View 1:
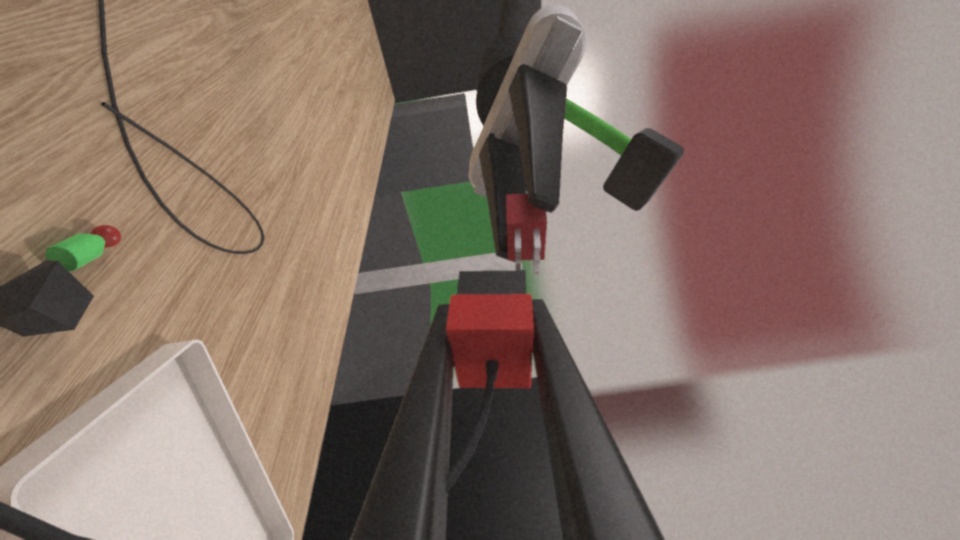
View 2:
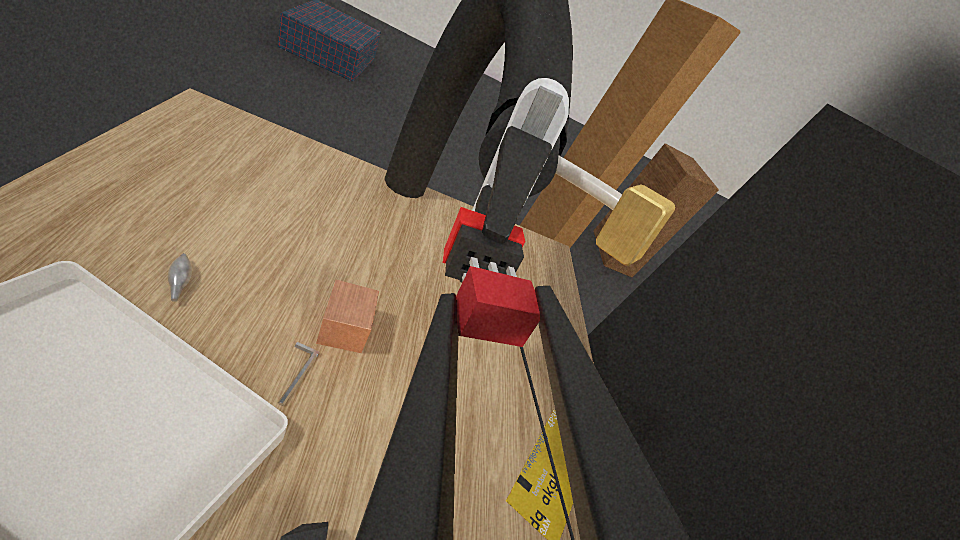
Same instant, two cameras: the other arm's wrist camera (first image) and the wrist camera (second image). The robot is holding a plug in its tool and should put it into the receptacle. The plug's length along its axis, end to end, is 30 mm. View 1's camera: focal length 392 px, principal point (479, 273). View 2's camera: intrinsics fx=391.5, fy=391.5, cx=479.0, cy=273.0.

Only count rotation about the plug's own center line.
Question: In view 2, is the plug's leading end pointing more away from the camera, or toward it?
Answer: Away
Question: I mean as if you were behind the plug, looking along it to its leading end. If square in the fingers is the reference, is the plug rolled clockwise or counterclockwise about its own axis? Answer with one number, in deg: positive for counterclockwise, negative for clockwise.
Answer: -27
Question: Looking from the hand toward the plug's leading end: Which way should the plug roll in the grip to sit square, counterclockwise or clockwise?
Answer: Counterclockwise
